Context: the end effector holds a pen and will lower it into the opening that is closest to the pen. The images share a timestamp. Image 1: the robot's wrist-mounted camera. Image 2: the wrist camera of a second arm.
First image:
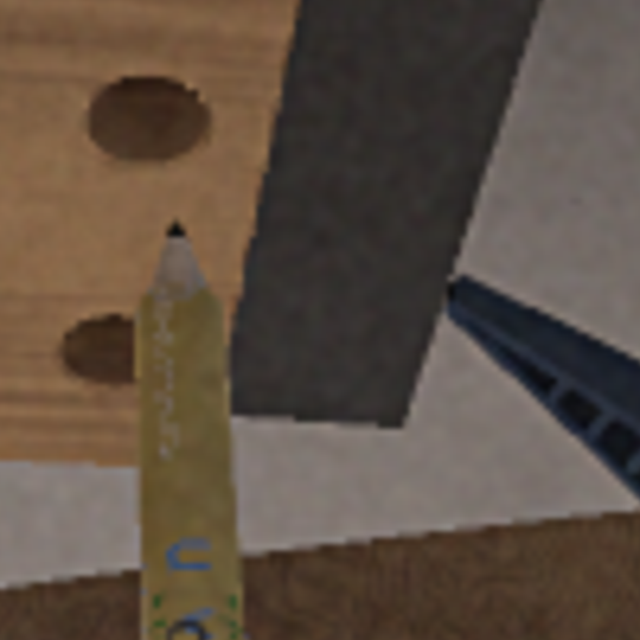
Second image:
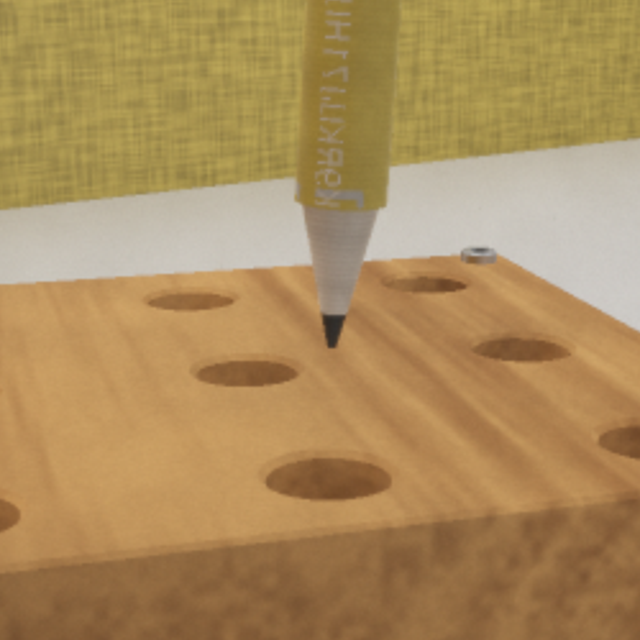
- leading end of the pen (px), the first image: [175, 222]
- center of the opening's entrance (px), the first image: [146, 125]
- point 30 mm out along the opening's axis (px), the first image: [146, 329]
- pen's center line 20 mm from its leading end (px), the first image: [181, 359]
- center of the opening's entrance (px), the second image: [328, 473]
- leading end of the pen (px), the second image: [331, 347]
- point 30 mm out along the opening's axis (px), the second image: [328, 176]
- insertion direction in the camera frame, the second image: [0.00, 0.96, 0.29]
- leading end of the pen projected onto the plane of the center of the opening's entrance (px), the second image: [331, 484]
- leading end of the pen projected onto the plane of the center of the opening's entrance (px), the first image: [174, 131]
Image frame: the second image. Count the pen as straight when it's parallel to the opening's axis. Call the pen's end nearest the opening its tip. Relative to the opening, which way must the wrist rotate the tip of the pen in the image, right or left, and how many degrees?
Right, 3 degrees
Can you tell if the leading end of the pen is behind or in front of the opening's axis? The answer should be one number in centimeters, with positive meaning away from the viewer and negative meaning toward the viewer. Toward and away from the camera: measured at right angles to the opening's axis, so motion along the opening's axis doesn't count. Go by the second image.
-0.31
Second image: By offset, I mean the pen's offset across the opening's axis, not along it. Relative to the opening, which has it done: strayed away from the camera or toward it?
toward
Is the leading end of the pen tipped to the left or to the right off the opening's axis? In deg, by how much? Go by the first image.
left, 1°
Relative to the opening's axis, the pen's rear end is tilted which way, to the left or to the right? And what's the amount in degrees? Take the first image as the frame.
right, 1°
